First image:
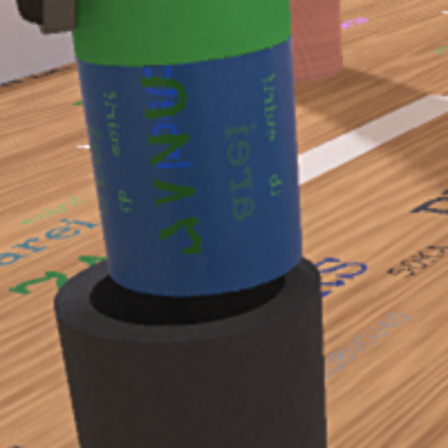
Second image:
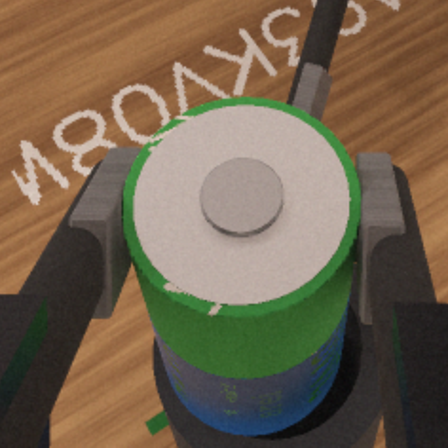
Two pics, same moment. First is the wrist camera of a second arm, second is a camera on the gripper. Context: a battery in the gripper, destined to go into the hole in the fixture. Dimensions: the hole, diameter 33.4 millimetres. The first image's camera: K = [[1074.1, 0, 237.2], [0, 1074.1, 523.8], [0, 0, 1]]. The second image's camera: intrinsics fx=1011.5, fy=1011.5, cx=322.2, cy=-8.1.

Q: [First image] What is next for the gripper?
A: Move the battery 3.6 mm to the left and 1.4 mm nearer to the camera. Then guide it straight in.
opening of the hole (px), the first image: [187, 286]
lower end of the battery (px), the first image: [205, 260]
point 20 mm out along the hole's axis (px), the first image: [174, 167]
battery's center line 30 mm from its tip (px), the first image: [186, 72]
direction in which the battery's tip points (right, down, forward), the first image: [0.08, 0.83, 0.55]
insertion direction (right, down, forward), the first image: [0.08, 0.83, 0.55]
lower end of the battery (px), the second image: [253, 341]
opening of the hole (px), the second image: [274, 346]
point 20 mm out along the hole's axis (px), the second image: [272, 308]
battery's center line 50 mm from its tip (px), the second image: [244, 231]
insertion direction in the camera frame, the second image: [-0.03, 0.60, 0.80]
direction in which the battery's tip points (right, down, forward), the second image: [-0.03, 0.60, 0.80]
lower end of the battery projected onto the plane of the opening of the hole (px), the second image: [253, 348]
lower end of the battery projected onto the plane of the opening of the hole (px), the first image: [207, 281]
